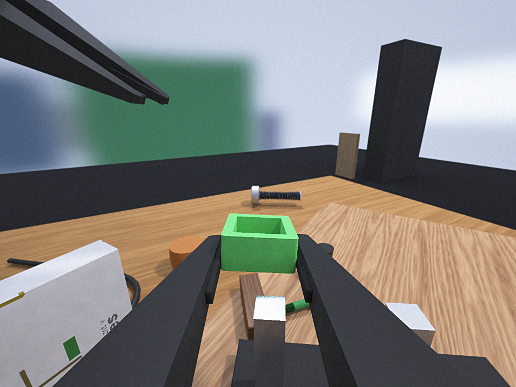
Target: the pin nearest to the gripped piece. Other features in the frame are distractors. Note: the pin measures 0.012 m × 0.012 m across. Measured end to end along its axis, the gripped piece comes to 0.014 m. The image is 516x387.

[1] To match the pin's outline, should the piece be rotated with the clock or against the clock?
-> with
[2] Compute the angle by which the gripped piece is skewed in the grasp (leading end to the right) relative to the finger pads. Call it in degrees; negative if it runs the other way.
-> -4
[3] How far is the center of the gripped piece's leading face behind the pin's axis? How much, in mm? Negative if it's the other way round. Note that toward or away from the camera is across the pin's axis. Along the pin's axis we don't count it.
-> 12
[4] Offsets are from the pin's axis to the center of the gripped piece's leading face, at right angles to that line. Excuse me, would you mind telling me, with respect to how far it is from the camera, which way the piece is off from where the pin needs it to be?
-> Too far from the camera
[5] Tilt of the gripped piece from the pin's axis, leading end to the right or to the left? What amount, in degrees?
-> left, 3°
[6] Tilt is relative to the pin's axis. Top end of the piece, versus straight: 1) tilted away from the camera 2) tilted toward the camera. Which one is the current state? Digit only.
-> 1
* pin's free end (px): (270, 307)
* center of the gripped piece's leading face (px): (257, 255)
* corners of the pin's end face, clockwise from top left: (256, 295), (284, 296), (285, 320), (253, 318)
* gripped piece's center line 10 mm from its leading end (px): (259, 233)
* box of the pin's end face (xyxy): [253, 295, 285, 320]
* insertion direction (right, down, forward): [0.01, 0.95, 0.32]
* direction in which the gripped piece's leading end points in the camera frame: [-0.05, 0.98, 0.20]
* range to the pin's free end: 10.3 cm
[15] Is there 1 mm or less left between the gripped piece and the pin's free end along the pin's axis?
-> no
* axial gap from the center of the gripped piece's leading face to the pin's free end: 16 mm
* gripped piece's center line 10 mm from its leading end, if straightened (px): (257, 234)
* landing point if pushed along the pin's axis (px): (258, 285)
